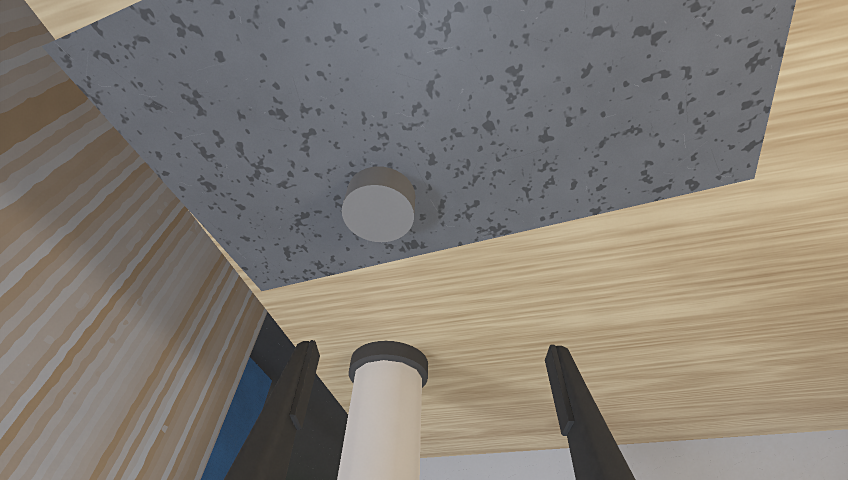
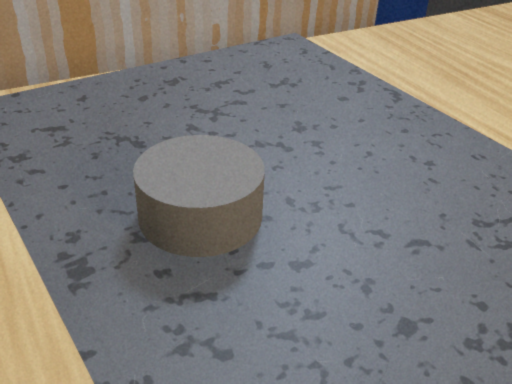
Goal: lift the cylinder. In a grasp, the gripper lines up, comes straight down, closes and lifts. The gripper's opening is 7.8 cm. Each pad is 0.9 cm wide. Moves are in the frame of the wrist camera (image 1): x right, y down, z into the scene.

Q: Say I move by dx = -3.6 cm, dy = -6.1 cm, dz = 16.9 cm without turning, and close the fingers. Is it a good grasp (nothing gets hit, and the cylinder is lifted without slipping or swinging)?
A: Yes
